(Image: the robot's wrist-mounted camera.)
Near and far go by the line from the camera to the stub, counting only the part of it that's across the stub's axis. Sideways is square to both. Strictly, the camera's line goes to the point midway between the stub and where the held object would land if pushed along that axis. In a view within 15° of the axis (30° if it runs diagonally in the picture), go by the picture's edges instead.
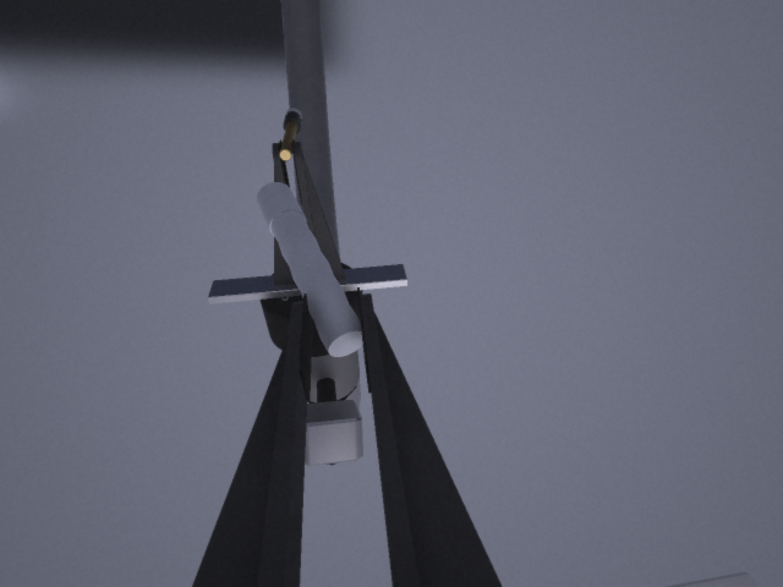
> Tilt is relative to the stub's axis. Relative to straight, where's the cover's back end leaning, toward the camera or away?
It's leaning away from the camera.

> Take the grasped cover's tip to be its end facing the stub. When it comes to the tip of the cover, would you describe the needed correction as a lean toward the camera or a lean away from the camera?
Away

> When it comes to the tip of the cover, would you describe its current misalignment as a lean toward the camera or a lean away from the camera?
Toward

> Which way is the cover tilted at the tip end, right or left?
Left

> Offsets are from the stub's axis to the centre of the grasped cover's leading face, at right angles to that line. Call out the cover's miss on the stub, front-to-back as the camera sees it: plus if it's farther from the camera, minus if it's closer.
-1.7 mm

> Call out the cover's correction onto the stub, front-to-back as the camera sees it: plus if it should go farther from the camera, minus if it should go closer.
+1.7 mm

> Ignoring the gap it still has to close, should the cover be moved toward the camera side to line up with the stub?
No
